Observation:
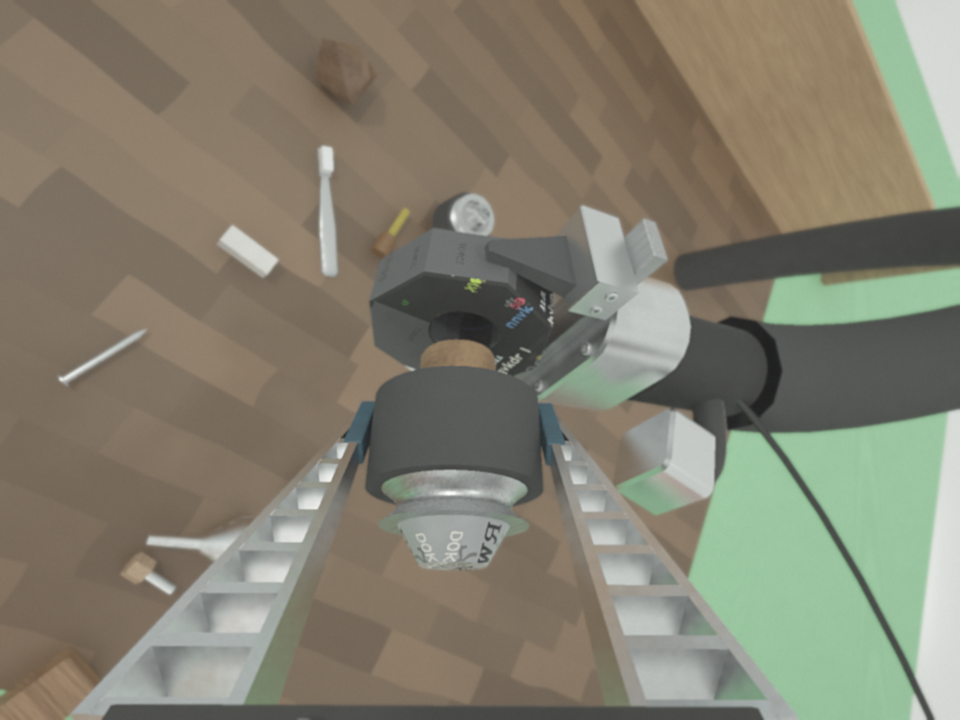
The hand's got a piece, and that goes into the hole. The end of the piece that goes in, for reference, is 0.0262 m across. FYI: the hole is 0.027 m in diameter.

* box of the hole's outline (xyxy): [428, 311, 500, 355]
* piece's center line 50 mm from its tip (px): (454, 501)
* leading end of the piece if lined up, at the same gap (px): (460, 361)
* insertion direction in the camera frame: [0.10, -0.82, 0.57]
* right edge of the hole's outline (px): (500, 339)
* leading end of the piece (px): (458, 358)
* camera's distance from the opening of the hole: 18.4 cm
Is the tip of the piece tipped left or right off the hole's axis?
left
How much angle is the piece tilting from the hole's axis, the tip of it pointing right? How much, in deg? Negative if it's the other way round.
-6
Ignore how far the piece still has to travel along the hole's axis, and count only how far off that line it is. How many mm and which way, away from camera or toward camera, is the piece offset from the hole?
2 mm toward the camera.
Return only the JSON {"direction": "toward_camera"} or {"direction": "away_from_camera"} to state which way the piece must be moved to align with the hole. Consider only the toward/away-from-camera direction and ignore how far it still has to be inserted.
{"direction": "away_from_camera"}
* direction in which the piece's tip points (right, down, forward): [0.01, -0.86, 0.51]
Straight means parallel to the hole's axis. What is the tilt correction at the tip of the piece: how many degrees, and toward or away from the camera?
4° away from the camera
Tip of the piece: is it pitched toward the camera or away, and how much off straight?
Toward, 4°
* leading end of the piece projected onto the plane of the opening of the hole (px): (461, 331)
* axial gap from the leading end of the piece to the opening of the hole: 12 mm
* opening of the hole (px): (464, 334)
